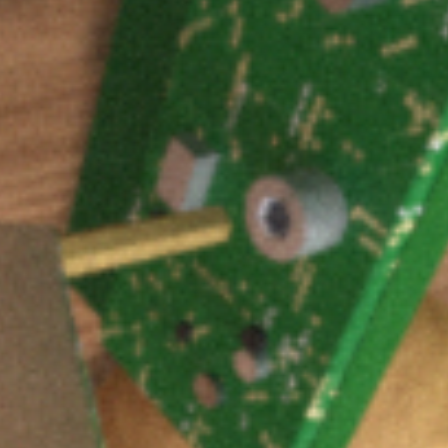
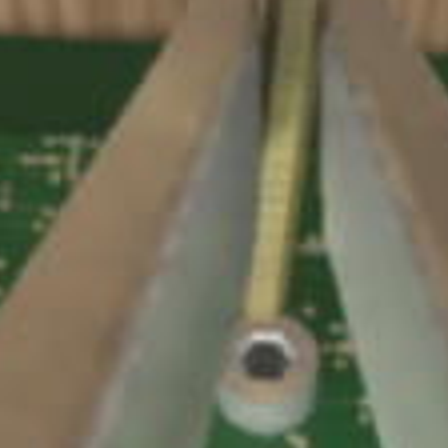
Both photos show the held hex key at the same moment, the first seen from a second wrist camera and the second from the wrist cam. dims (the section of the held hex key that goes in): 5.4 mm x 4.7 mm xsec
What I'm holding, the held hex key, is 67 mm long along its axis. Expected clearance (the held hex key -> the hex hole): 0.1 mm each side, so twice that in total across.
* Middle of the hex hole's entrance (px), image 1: (274, 219)
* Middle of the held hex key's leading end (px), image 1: (219, 222)
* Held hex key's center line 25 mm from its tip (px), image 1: (73, 254)
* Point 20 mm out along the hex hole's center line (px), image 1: (160, 253)
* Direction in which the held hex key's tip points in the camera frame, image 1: [0.86, -0.18, 0.49]
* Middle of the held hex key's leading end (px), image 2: (259, 302)
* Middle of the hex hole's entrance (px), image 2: (265, 357)
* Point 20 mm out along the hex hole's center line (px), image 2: (262, 264)
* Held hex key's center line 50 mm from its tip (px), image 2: (296, 5)
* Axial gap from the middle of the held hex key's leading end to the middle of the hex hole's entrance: 7 mm
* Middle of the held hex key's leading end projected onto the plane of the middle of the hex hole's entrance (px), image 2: (261, 334)
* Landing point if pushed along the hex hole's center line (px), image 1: (259, 210)
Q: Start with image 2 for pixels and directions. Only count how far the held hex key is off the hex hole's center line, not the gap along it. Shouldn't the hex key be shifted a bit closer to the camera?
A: Yes
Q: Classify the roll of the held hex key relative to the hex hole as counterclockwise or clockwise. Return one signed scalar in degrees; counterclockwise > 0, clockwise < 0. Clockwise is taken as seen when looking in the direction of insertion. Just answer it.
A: 3
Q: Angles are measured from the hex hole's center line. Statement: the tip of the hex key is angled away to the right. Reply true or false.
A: false
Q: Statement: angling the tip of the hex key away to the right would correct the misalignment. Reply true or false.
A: true
